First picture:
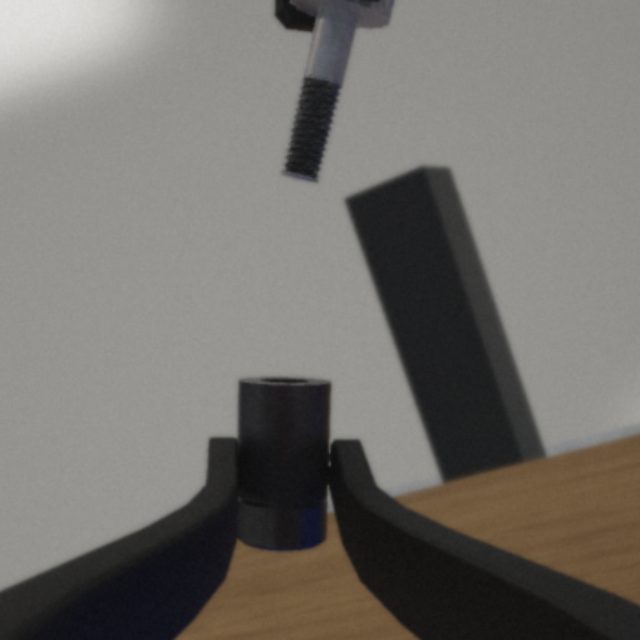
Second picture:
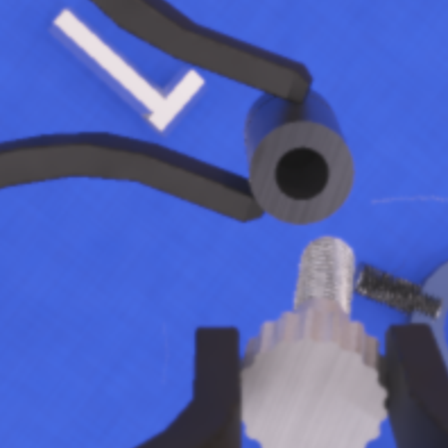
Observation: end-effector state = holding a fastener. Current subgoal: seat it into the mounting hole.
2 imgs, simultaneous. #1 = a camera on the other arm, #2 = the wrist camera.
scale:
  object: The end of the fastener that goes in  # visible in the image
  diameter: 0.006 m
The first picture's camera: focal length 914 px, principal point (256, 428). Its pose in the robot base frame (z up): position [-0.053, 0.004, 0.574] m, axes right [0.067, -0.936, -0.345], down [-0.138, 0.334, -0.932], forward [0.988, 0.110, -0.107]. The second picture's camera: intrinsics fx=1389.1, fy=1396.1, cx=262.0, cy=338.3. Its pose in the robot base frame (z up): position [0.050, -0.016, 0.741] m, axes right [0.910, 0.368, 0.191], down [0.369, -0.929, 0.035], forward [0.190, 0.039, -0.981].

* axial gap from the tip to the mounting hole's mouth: 29 mm
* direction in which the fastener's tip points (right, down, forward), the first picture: [-0.23, 0.95, 0.21]
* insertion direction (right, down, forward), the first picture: [-0.02, 0.99, 0.14]
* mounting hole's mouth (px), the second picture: (301, 174)
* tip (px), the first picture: (299, 178)
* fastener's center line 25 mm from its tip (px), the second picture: (312, 384)
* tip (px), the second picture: (327, 259)
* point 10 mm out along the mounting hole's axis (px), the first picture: (286, 311)
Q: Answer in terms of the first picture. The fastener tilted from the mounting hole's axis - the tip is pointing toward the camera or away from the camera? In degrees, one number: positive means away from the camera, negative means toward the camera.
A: 4
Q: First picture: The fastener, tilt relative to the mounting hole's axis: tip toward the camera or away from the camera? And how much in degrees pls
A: away, 4 degrees
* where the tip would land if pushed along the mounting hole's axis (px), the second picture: (308, 187)
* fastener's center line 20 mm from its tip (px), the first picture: (333, 34)
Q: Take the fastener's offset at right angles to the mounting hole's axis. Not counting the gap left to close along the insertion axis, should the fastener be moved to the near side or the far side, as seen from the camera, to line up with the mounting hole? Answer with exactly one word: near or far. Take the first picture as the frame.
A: near
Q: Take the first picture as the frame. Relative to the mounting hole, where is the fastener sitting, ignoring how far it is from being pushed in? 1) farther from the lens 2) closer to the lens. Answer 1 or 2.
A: 1
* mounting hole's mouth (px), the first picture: (284, 380)
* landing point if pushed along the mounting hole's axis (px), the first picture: (294, 380)
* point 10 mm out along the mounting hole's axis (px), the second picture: (307, 195)
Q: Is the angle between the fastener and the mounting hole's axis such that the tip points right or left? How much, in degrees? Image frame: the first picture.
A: left, 12 degrees
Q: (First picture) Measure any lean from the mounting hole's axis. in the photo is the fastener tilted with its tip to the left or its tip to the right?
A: left
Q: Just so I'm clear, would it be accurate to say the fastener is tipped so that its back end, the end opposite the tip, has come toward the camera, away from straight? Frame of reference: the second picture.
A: No
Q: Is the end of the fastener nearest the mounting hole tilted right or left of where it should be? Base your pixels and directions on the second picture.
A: right
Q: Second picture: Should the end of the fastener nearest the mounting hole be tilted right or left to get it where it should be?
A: left
